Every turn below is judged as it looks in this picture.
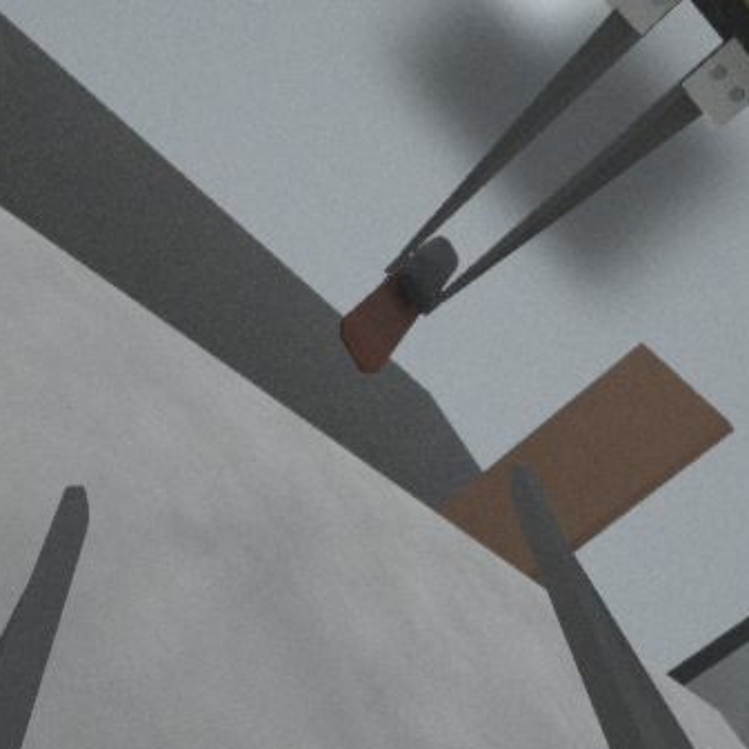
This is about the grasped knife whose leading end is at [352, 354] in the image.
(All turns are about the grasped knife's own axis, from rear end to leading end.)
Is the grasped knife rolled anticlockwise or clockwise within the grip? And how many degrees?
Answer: Clockwise, 12.4 degrees
